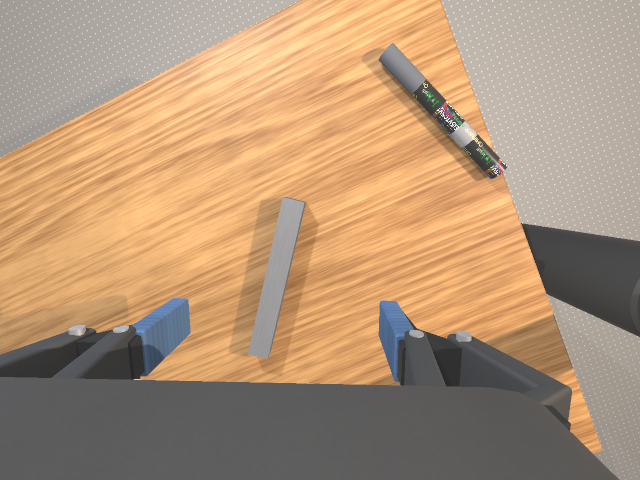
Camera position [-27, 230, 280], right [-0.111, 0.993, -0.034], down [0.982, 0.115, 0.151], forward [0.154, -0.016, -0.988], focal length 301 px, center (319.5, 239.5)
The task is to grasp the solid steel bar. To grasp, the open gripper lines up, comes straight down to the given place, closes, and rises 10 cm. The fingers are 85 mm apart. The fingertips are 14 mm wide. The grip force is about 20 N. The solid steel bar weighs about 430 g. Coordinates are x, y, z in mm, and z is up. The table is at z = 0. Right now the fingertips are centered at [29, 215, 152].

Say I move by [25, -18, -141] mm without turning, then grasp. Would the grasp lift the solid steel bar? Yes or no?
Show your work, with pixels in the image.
Open fingertips: [239, 278] and [331, 279]
Their height above the table: 11 mm
Way in: clear.
The fingers overlap it by 7 mm from their tips.
Width at the pads: 22 mm
Once gripped, the pads press on it head-on.
Weight: about 430 g
Center of mass: [276, 278], 1 mm horizontally from the middle of where it's gripped
The pads can hold that.
Answer: Yes

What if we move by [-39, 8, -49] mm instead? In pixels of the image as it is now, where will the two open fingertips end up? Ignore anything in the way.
[244, 223] and [388, 223]

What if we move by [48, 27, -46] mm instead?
[263, 364] and [399, 366]

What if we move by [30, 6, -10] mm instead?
[208, 366] and [378, 369]

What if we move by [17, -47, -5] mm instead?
[96, 333] and [271, 336]

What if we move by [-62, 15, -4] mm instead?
[234, 182] and [432, 182]

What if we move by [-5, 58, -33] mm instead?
[320, 295] and [475, 297]

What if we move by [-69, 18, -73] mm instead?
[272, 174] and [403, 174]

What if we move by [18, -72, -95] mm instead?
[153, 278] and [262, 279]
